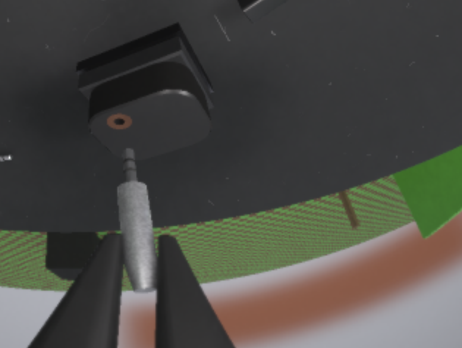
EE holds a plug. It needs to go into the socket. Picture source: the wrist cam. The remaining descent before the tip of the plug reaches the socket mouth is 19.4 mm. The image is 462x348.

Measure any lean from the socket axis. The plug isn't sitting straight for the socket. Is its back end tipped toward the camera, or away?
Toward

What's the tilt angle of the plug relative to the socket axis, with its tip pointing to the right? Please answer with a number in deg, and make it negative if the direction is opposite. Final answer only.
-3

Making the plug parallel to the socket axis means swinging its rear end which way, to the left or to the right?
Left

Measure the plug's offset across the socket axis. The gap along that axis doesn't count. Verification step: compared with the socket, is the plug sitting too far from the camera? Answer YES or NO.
NO

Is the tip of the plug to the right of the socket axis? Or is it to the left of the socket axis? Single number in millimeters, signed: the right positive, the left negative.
2.6

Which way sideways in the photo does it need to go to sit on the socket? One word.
left
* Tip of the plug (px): (128, 150)
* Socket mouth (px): (119, 121)
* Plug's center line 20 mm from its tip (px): (134, 206)
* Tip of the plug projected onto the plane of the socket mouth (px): (126, 103)
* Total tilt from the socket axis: 4°
